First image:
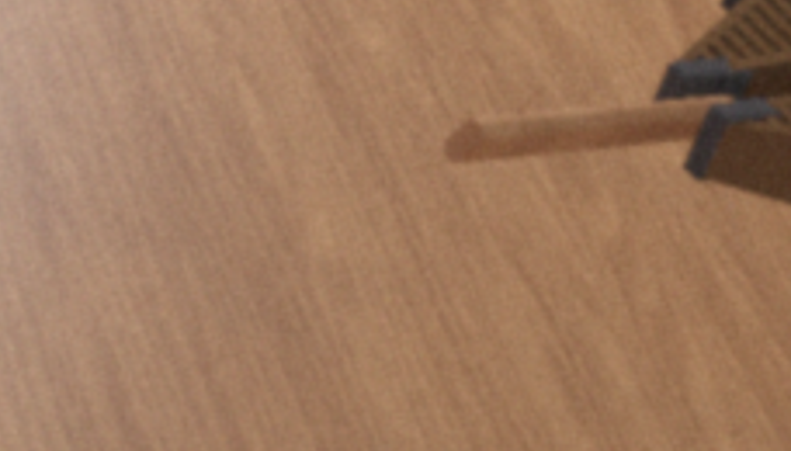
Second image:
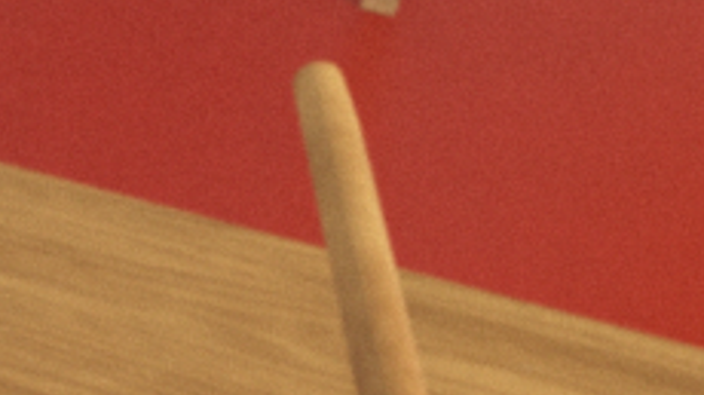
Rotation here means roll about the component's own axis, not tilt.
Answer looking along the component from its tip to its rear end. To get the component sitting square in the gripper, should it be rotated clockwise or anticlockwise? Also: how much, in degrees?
24 deg anticlockwise
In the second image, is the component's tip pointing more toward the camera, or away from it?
away
